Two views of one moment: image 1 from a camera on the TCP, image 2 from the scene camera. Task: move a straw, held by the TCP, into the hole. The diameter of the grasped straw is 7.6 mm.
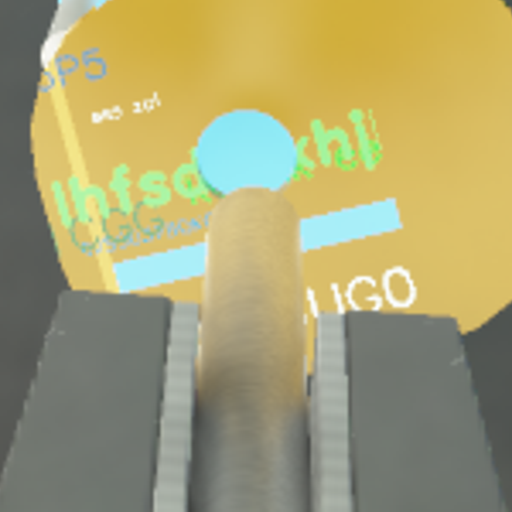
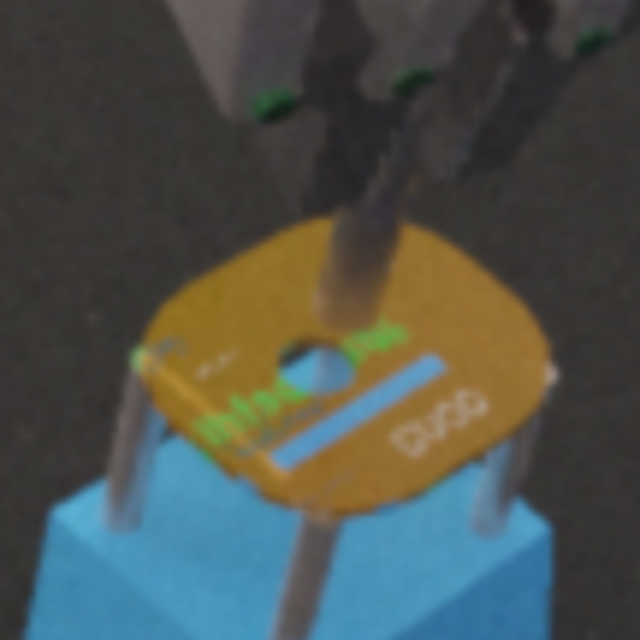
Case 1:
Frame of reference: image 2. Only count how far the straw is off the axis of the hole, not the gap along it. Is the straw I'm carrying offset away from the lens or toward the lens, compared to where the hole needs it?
It's offset toward the lens.

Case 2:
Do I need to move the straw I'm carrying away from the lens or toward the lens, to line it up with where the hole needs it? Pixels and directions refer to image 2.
I need to move it away from the lens.

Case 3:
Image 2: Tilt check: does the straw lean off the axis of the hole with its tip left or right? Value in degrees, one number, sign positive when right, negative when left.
0

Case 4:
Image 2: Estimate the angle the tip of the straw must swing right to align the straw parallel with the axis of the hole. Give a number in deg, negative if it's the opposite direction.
0

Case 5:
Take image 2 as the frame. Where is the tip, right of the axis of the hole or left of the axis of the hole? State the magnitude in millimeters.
right, 1.6 mm

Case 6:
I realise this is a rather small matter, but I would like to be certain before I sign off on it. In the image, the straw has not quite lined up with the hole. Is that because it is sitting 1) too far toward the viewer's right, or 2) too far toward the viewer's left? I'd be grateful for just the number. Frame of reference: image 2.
1
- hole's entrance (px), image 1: (246, 158)
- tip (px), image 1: (254, 230)
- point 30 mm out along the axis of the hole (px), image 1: (240, 337)
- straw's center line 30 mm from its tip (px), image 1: (250, 445)
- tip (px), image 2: (345, 311)
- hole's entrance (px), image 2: (317, 364)
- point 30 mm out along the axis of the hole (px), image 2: (363, 187)
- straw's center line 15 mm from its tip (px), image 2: (369, 222)
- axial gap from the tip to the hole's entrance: 10.5 mm
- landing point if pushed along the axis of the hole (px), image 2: (329, 371)
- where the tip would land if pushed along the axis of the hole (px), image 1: (255, 175)
